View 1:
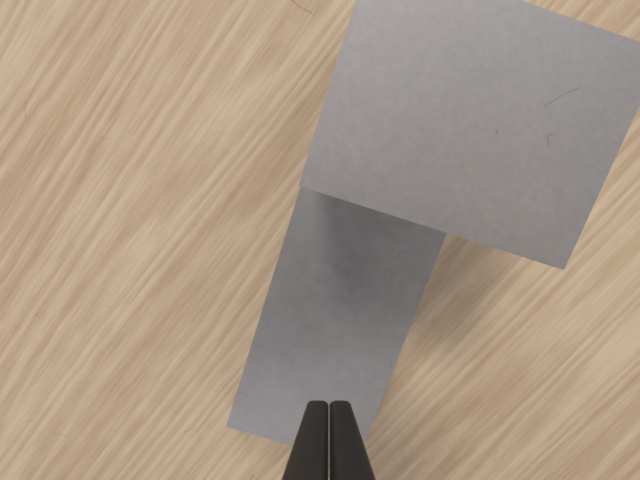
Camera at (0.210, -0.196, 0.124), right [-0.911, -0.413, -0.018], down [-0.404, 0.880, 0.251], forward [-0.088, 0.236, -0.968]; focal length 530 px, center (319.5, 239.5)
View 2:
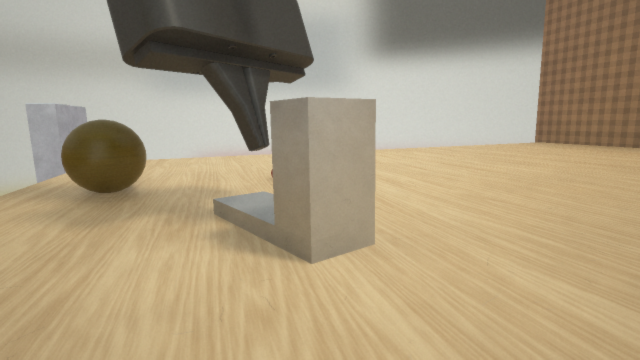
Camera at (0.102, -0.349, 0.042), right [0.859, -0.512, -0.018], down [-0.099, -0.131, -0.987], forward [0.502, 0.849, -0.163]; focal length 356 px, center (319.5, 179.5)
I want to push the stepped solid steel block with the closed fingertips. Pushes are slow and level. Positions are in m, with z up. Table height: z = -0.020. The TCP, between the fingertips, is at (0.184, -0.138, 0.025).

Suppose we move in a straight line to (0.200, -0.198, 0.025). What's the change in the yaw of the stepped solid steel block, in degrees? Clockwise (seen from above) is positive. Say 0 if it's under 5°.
7

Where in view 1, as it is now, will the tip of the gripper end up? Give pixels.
(383, 117)

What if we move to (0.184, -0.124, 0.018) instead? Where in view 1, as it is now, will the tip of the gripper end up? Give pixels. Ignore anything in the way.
(304, 445)

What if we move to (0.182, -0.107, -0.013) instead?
(290, 428)

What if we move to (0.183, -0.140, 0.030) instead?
(334, 423)

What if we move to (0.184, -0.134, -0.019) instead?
(323, 340)

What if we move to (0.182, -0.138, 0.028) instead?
(335, 426)
